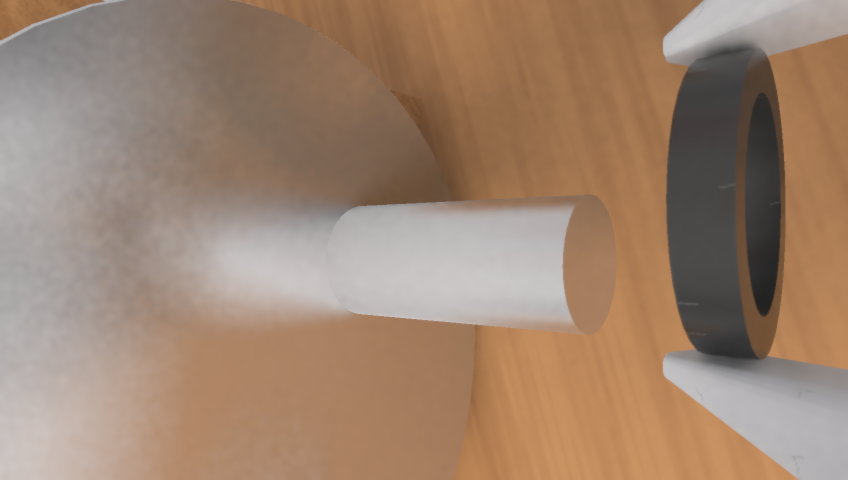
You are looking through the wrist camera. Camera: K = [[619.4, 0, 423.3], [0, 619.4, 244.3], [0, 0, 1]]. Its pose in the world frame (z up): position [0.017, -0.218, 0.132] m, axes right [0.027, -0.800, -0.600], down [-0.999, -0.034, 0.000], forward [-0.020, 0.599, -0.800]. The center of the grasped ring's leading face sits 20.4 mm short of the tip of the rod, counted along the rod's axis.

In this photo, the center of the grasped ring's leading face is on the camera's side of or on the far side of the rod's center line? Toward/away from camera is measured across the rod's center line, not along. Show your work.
Leading end at (707, 207), rod at (592, 264)
Gap along the axis ≈ 20.4 mm
Pushed straight on, it lands at (563, 212)
Its miss has a component of 27.9 px towards the camera
Scale that way ≈ 2.49 px/mm
Offset = 27.9 / 2.49 = 11.2 mm
Answer: Camera's side

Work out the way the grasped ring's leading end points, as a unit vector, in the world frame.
[-0.03, 1.00, 0.00]

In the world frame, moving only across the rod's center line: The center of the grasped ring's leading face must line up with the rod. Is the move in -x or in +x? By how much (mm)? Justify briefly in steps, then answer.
Move down in the image ≈ 8.4 mm, along [-1.00, -0.03, -0.01]
Move away from the camera ≈ 11.2 mm, along [0.01, 0.00, -1.00]
x: 8.4 × -1.0 + 11.2 × 0.01 = -8.3 mm
Answer: -x, 8.3 mm

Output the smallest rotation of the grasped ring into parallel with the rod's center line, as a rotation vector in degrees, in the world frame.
[0, 0, 0]

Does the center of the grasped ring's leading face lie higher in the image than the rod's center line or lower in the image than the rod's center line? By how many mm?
Higher, 8.4 mm

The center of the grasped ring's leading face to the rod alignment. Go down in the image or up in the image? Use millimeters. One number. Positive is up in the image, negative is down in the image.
-8.4
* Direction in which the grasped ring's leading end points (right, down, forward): [-0.80, 0.00, 0.60]
